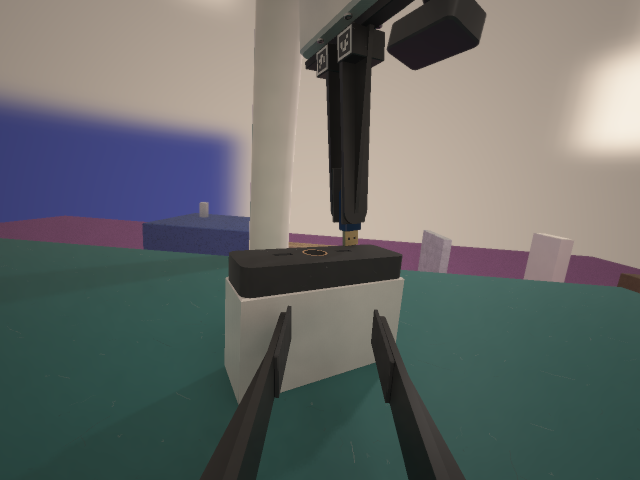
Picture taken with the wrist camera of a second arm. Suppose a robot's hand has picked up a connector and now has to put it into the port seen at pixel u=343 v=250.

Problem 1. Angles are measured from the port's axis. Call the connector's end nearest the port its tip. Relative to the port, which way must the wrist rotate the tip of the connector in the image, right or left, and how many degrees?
Left, 5 degrees
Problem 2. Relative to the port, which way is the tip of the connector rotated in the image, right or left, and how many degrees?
Right, 5 degrees
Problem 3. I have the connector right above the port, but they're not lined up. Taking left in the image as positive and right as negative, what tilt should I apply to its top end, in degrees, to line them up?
-5°
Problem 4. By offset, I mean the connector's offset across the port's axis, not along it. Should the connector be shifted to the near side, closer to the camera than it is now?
Yes
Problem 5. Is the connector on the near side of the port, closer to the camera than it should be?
No
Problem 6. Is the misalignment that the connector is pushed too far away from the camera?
Yes
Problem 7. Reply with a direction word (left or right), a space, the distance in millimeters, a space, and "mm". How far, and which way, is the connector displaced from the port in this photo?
right 4.8 mm
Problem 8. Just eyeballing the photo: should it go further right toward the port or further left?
It should go further left.
